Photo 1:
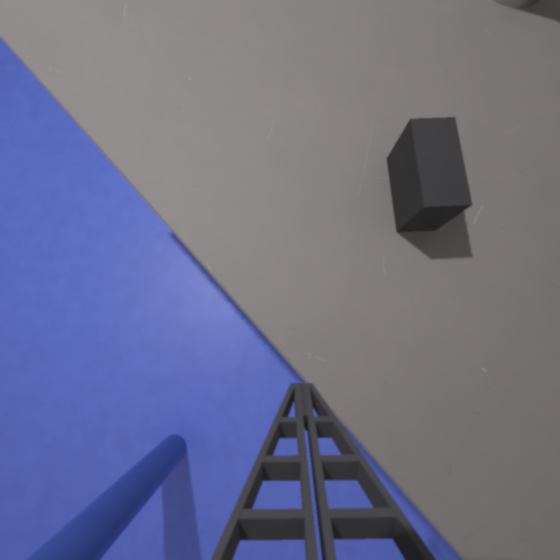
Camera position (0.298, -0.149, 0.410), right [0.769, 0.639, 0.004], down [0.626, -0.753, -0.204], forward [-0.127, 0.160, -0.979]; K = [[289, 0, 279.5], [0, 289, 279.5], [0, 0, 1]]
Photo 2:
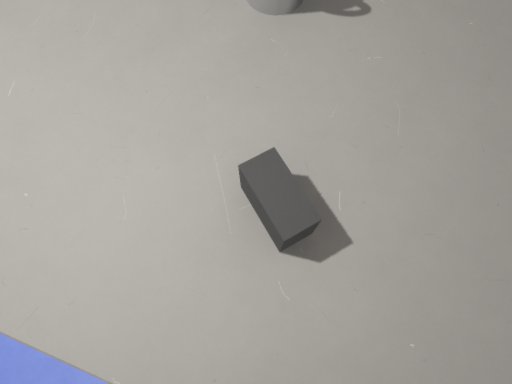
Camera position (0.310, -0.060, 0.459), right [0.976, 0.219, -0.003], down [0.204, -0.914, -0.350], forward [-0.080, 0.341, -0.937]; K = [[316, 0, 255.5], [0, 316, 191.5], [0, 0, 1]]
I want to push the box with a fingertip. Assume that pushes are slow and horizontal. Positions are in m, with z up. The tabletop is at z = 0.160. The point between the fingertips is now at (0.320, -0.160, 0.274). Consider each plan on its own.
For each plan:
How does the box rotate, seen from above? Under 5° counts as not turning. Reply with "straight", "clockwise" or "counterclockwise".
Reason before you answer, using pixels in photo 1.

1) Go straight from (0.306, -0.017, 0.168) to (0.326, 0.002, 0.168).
Center of mass: (423, 178)
Path: (380, 228) to (411, 227)
Looking along the push, its line passes 0.037 m right of the center of mass.
Pushing on the right turns it counterclockwise.
Answer: counterclockwise

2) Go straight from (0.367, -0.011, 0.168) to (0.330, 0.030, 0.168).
Center of mass: (423, 178)
Path: (441, 266) to (431, 207)
Looking along the push, its line passes 0.013 m right of the center of mass.
Pushing on the right turns it counterclockwise.
Answer: counterclockwise
